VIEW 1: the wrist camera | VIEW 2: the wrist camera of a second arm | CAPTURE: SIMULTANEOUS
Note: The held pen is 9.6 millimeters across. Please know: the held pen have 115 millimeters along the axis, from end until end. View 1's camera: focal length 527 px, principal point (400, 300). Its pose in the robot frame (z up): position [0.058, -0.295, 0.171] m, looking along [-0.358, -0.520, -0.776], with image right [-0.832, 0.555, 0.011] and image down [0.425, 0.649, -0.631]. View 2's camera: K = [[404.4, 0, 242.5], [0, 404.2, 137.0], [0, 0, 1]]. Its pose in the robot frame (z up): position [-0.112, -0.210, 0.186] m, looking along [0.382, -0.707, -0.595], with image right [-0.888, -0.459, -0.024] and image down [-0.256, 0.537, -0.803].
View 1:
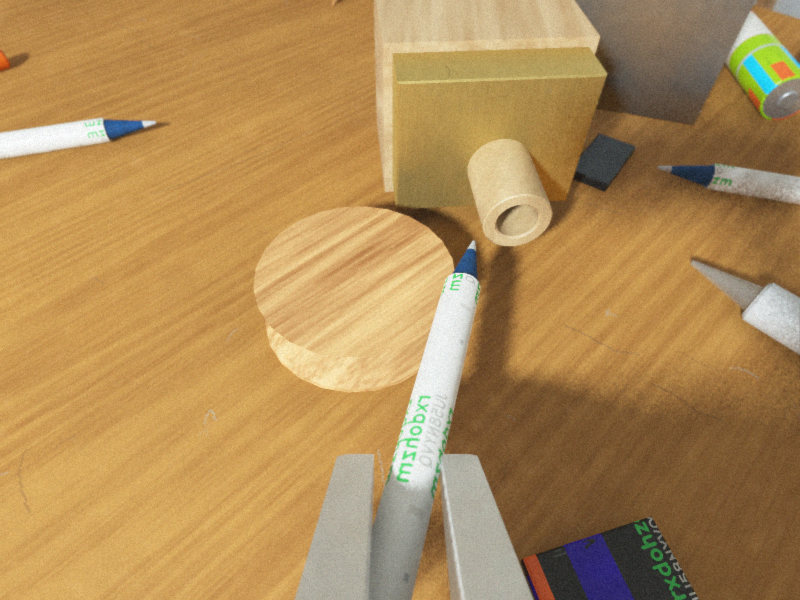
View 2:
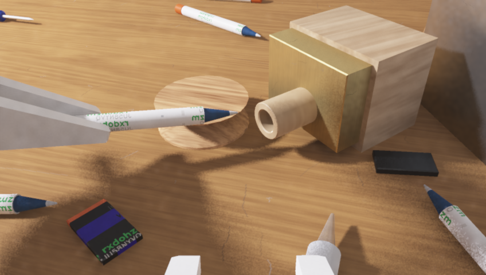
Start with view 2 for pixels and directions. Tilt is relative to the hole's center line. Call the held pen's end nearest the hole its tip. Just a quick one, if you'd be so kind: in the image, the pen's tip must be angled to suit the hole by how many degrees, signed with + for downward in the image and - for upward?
-17°
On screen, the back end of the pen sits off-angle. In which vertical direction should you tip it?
Down
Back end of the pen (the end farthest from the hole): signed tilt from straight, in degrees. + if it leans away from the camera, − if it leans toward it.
13°
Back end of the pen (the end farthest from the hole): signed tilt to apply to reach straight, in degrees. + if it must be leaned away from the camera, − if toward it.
-13°
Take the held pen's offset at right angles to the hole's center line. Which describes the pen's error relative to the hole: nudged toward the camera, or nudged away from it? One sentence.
It's nudged away from the camera.
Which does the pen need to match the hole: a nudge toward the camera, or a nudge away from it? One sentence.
It needs a nudge toward the camera.
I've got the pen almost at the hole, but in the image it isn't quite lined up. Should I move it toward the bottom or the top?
bottom
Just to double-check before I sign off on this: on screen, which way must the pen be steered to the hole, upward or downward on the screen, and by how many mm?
Downward, 10.1 mm
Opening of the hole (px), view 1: (517, 222)
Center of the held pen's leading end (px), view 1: (473, 242)
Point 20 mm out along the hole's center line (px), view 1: (534, 271)
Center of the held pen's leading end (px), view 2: (237, 112)
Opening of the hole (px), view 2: (265, 121)
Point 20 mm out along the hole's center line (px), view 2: (234, 134)
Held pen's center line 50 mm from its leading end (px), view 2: (144, 119)
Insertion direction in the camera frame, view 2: [0.83, -0.35, 0.44]
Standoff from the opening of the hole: 8.1 mm
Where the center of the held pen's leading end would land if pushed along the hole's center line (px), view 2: (249, 108)
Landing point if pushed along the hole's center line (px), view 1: (468, 222)
